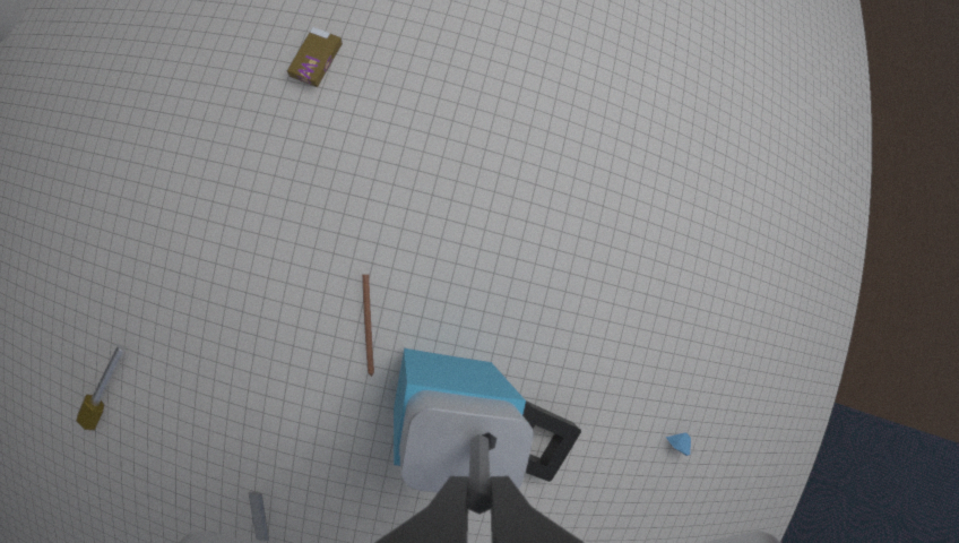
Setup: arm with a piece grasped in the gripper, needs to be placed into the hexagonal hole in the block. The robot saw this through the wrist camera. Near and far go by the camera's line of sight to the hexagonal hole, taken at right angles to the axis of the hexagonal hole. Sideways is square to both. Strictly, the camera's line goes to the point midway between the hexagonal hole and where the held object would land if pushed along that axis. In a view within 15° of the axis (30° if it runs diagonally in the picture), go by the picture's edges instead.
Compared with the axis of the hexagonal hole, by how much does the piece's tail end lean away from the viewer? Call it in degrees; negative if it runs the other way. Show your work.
Leading end at [479, 443]
30 mm back along its center line: [479, 475]
If it were straight, that would be at [495, 477]
The difference has a component of 8.0 px toward the viewer
At about 2.48 px/mm, that's 8.0 / 2.48 = 3.2 mm
Its tail end leans asin(3.2 / 30) = 6° that way, so its leading end points away from the viewer
Answer: -6
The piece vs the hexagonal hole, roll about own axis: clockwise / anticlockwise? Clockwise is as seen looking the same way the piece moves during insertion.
Anticlockwise
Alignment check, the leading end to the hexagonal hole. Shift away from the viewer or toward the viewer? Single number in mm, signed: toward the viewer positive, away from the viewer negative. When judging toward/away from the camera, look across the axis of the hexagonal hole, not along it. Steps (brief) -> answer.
Leading end at [479, 443], hexagonal hole at [486, 442]
Gap along the axis ≈ 1.7 mm
Pushed straight in, it lands at [478, 441]
Its miss has a component of 4.2 px toward the viewer
Scale that way ≈ 2.17 px/mm
Offset = 4.2 / 2.17 = 1.9 mm
Answer: -1.9
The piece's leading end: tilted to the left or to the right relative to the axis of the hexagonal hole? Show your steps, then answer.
Leading end at [479, 443]
30 mm back along its center line: [479, 475]
If it were straight, that would be at [495, 477]
The difference has a component of 13.4 px to the left
At about 2.94 px/mm, that's 13.4 / 2.94 = 4.6 mm
Its tail end leans asin(4.6 / 30) = 9° that way, so its leading end points to the right
Answer: Right
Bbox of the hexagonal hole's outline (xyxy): [476, 432, 496, 452]
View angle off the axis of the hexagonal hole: 27°
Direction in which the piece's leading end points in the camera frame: [0.00, 0.00, 1.00]
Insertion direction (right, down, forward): [-0.18, -0.04, 0.98]
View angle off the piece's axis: 22°
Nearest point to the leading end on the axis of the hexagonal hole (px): [487, 444]
